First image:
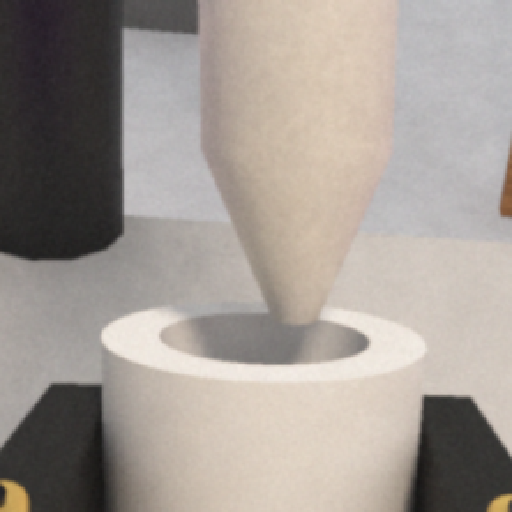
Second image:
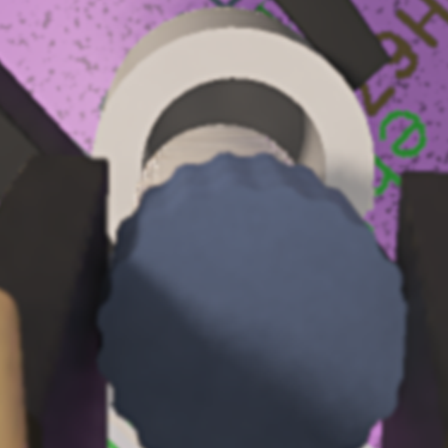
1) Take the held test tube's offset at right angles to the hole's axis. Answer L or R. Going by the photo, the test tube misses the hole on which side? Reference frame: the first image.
R

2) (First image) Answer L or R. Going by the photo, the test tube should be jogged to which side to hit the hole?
L

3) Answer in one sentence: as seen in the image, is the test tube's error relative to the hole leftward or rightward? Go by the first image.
Its error is rightward.
